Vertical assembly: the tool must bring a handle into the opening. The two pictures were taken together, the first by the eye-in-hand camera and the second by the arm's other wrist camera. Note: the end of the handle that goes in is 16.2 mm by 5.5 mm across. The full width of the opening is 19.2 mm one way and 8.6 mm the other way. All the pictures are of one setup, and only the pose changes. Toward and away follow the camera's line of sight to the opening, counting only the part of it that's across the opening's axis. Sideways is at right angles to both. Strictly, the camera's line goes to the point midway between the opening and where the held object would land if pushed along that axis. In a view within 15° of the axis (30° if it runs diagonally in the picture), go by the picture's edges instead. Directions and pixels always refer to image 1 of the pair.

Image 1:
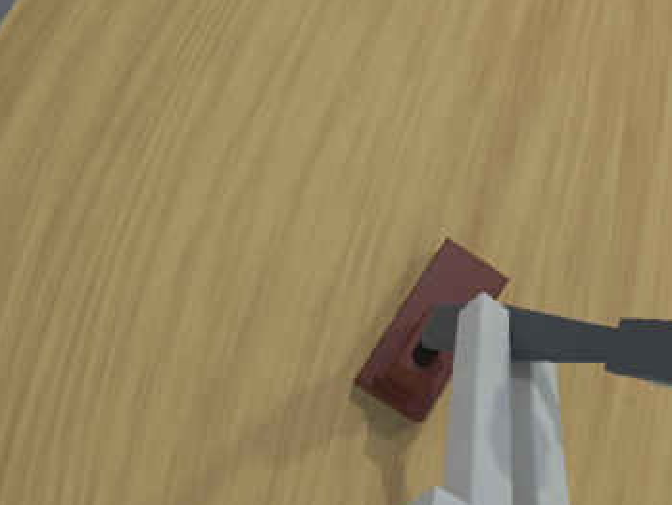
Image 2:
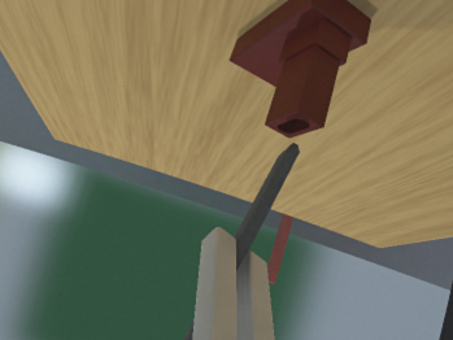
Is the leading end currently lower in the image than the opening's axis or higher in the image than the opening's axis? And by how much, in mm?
Higher, 4.9 mm

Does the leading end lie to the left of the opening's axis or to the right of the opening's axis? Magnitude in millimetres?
Left, 2.2 mm

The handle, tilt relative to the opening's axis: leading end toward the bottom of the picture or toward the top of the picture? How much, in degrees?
Up, 13 degrees

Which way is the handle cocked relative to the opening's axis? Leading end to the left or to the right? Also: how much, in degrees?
Left, 10 degrees

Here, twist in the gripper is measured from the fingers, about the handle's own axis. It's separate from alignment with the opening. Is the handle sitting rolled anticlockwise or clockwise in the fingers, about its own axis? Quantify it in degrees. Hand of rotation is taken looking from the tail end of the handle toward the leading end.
Anticlockwise, 13 degrees

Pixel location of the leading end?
[430, 325]

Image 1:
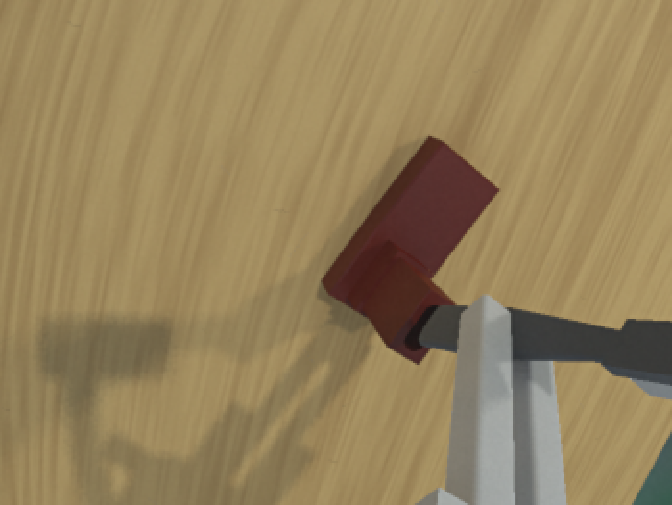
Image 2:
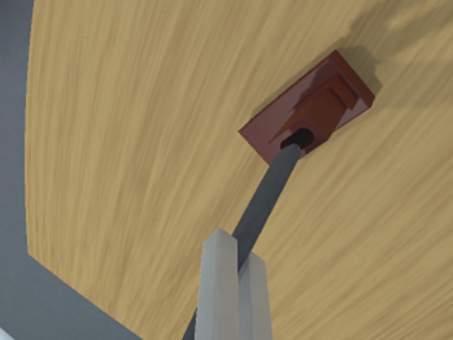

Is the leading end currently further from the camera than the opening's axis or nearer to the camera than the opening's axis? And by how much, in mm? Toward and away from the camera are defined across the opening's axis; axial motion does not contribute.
Nearer, 1.0 mm

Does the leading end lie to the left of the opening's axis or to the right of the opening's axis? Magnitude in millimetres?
Right, 2.3 mm

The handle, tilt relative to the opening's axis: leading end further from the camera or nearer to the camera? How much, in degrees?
Further, 16 degrees

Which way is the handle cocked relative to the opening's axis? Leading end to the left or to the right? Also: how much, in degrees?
Left, 14 degrees

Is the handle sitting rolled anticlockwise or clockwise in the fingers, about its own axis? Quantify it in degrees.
0 degrees

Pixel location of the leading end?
[430, 325]

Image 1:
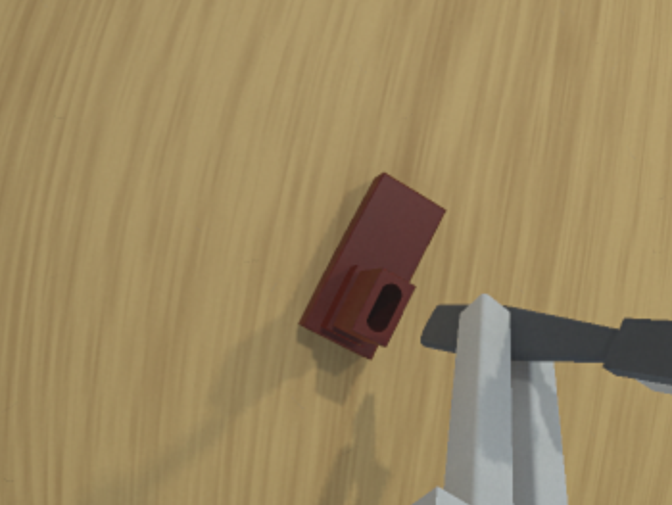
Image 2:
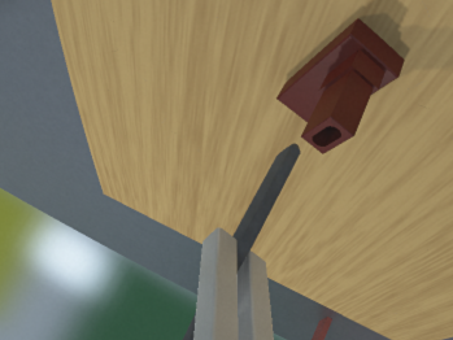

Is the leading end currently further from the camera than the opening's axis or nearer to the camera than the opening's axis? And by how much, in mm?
Further, 12.0 mm

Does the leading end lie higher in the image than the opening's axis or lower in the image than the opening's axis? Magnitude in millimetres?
Lower, 4.5 mm

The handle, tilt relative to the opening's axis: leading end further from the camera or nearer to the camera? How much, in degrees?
Nearer, 1 degree

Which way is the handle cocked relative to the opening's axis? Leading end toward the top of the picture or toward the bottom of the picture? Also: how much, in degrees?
0 degrees

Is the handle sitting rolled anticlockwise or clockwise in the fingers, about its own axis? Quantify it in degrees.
Anticlockwise, 7 degrees

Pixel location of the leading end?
[430, 325]

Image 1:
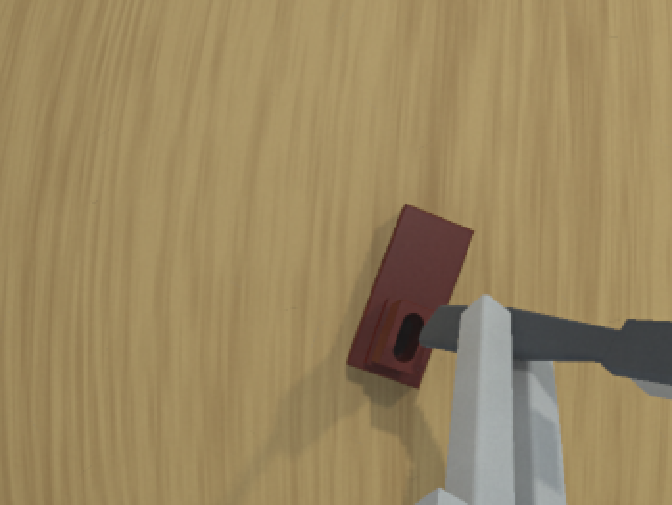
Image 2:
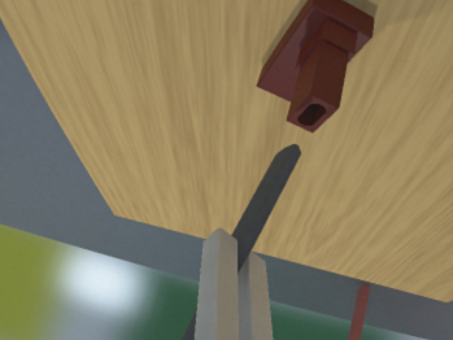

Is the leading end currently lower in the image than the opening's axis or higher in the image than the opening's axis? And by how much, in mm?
Higher, 4.2 mm

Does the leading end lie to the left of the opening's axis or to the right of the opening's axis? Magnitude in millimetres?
Right, 5.4 mm

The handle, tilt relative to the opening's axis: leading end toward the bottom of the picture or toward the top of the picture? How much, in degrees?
Up, 4 degrees

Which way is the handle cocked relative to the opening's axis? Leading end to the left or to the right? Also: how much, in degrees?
Left, 11 degrees

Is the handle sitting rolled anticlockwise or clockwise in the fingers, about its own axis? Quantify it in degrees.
0 degrees

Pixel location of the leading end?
[430, 325]

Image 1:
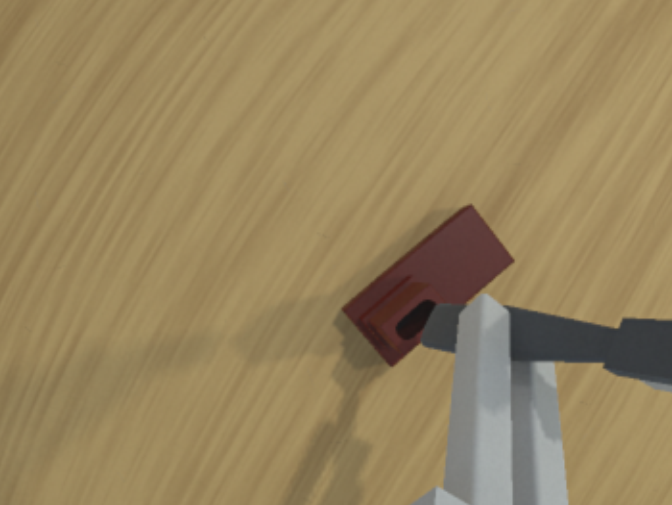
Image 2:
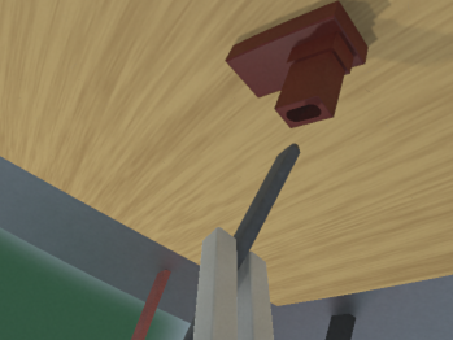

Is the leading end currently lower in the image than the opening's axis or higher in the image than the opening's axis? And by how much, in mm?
Lower, 0.3 mm

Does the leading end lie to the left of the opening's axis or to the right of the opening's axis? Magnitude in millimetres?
Right, 0.2 mm

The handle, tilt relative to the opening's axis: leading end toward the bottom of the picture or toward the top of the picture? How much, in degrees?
Down, 2 degrees

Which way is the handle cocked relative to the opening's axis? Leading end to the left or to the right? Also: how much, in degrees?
Left, 8 degrees

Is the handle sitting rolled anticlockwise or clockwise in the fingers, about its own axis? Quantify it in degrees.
Anticlockwise, 9 degrees

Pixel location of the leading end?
[430, 325]
